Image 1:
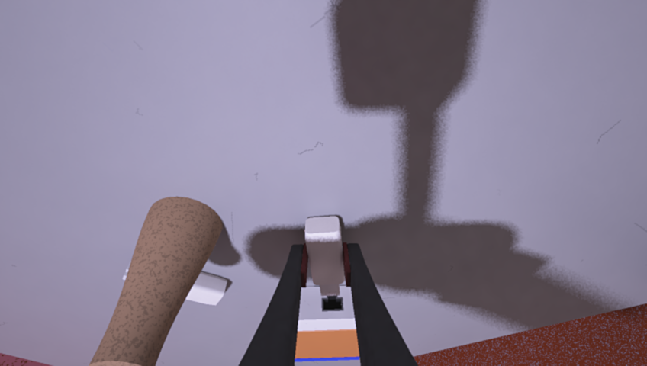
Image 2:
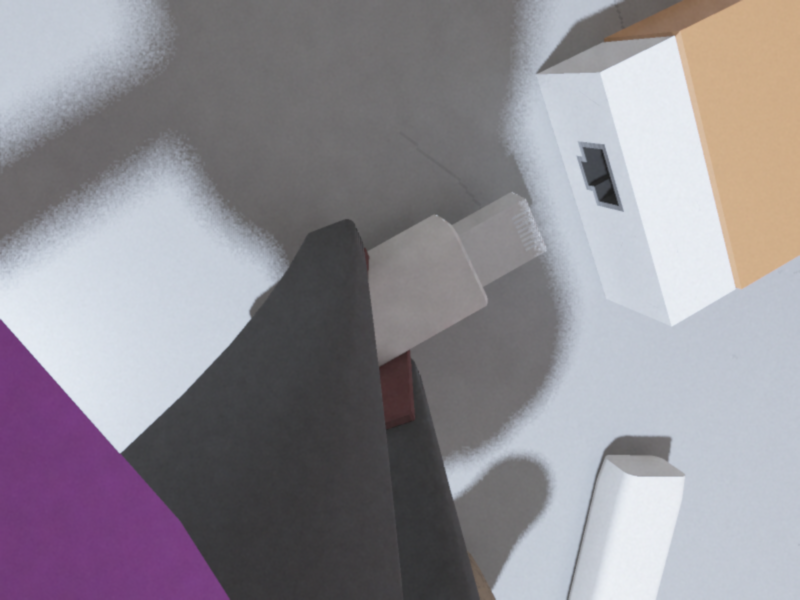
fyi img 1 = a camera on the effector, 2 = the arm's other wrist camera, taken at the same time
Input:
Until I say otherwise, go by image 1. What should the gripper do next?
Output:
Swing the held plug's back end 4° right and 6° to the near side, pivoting on its leading end. Move the held plug 1.3 mm right. Then push it straight in.
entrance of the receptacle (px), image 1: (332, 304)
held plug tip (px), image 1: (330, 291)
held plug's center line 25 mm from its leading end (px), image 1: (327, 265)
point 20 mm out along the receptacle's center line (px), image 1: (332, 288)
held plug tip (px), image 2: (529, 220)
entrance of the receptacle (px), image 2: (600, 176)
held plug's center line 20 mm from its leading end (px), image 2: (440, 271)
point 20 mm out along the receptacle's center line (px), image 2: (515, 220)
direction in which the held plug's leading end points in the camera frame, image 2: [0.87, -0.49, 0.07]
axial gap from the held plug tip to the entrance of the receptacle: 17.3 mm
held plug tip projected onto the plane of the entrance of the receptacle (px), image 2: (602, 182)
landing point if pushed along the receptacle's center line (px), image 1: (330, 304)
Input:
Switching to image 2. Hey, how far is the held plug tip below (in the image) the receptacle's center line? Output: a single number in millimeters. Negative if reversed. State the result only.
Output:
1.2
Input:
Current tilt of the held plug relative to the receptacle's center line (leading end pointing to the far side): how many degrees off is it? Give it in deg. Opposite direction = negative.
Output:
-7
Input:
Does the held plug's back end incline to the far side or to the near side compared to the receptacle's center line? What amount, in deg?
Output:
7° to the far side
